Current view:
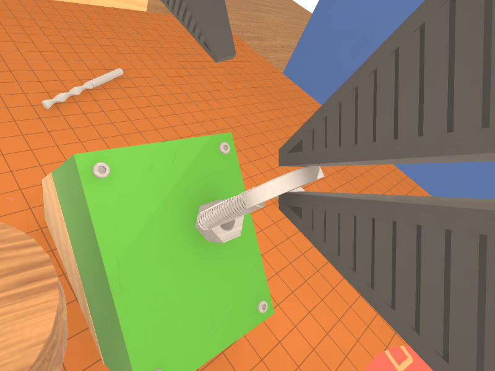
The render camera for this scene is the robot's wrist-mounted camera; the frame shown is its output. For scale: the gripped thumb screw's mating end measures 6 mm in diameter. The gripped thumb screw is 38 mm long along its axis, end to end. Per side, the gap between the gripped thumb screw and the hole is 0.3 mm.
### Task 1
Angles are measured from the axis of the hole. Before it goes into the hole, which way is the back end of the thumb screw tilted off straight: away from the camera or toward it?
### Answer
The back end is tilted 12.2° away from the camera.
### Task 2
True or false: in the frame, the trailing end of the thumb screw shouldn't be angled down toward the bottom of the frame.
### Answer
False
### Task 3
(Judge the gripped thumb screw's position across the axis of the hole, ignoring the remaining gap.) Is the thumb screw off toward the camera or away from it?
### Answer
toward
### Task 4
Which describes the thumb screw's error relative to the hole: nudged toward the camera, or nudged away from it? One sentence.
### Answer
It's nudged toward the camera.
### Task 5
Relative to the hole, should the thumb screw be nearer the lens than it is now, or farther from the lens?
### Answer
Farther
